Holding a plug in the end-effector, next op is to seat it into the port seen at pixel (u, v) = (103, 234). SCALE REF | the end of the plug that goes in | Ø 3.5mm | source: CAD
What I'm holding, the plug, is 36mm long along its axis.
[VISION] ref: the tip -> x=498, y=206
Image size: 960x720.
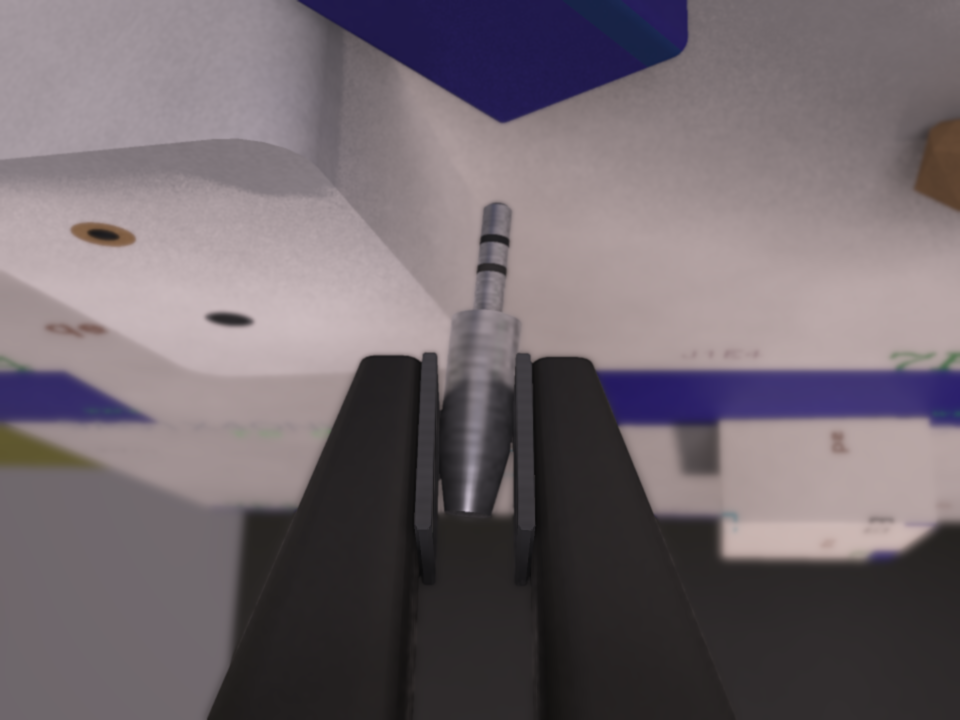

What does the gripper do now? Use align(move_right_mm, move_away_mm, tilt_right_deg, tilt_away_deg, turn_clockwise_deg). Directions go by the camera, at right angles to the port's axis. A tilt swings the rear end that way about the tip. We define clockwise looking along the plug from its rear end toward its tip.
align(-46.5, 22.7, 4, -1, 0)
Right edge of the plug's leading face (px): x=508, y=208
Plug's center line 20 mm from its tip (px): x=481, y=372
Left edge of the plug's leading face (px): x=488, y=204
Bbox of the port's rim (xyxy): [87, 228, 119, 240]
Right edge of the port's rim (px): x=119, y=236
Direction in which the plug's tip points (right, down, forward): [0.10, -0.96, 0.27]

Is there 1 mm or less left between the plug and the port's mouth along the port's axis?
Yes
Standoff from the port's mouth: 0.2 mm
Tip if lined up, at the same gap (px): x=103, y=236
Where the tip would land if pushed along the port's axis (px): x=498, y=204
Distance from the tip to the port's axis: 51.7 mm
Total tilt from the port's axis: 4°
